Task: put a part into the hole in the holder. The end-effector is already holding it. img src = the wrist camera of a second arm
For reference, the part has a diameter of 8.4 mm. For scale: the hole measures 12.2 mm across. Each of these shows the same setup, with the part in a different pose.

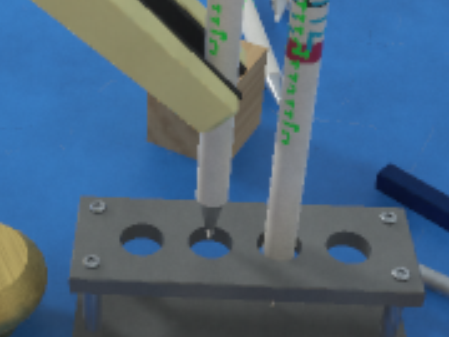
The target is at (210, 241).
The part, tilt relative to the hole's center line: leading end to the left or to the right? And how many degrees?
0.0 deg
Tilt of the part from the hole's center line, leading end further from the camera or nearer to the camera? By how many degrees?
0.0 deg

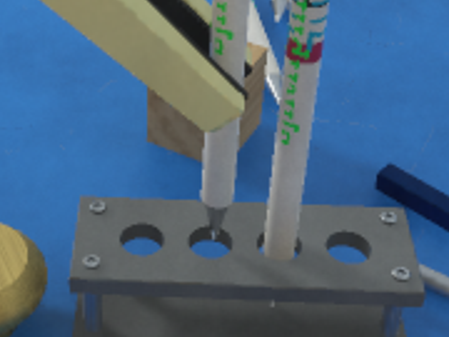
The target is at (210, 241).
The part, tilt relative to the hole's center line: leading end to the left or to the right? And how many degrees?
0.0 deg
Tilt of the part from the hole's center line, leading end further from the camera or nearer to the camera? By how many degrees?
0.0 deg

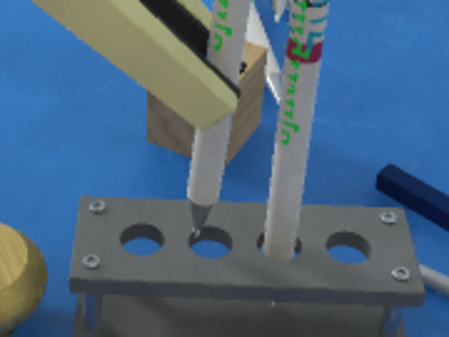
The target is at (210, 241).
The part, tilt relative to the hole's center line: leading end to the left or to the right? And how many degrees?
4.0 deg left
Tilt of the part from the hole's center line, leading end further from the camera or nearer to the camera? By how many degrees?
1.5 deg nearer

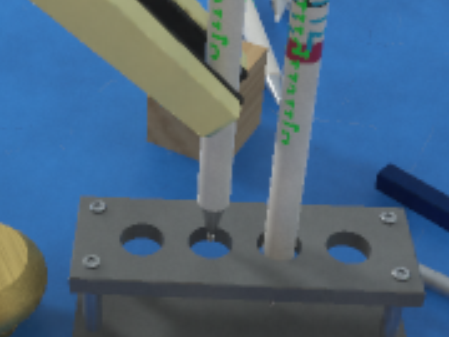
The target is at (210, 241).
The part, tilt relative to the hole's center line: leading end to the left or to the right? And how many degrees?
0.0 deg
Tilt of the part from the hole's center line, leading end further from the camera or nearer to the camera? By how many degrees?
0.0 deg

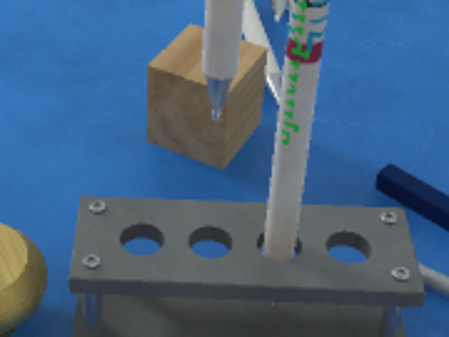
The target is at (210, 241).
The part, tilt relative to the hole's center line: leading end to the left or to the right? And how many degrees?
0.5 deg left
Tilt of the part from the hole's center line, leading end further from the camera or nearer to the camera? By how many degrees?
0.4 deg nearer

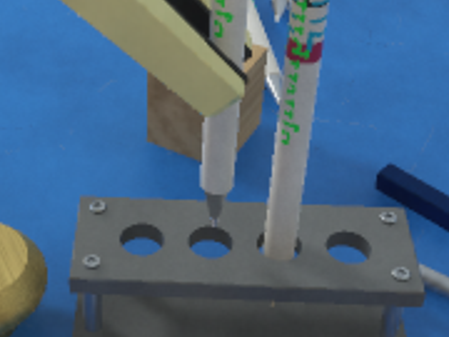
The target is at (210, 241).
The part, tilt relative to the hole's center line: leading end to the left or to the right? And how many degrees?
0.0 deg
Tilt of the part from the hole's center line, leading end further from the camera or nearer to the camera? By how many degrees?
0.0 deg

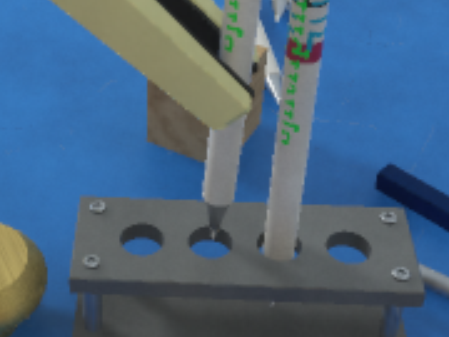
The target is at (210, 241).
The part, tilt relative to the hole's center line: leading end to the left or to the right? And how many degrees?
2.3 deg left
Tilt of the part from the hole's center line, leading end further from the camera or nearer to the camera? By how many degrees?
1.9 deg nearer

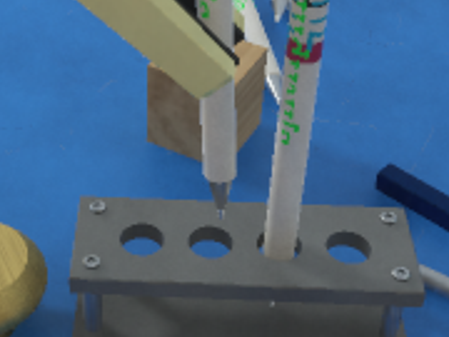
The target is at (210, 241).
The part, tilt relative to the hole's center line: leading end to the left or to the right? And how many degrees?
4.8 deg right
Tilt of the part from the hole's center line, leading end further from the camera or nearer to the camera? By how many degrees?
3.2 deg nearer
